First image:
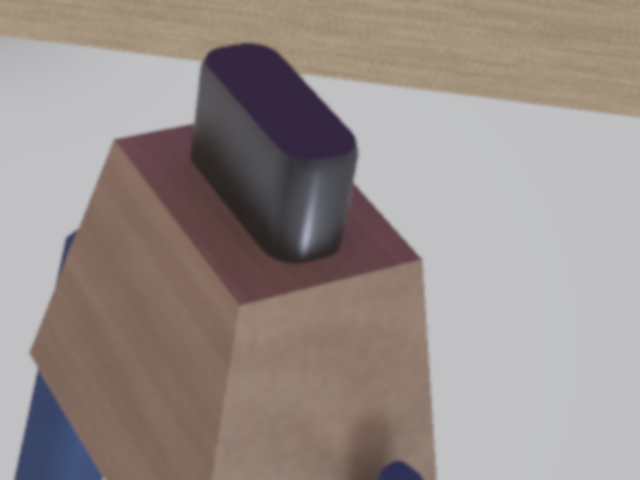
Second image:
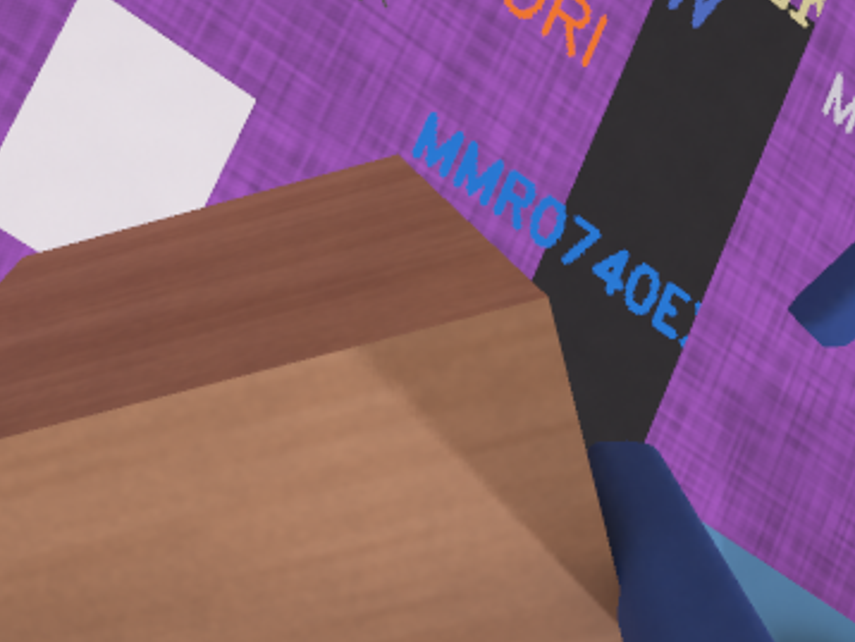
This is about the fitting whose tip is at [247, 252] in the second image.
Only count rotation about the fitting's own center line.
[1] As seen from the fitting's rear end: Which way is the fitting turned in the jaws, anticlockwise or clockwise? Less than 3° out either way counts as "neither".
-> anticlockwise

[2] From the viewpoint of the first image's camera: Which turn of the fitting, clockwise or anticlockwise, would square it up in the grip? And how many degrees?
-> 16° anticlockwise
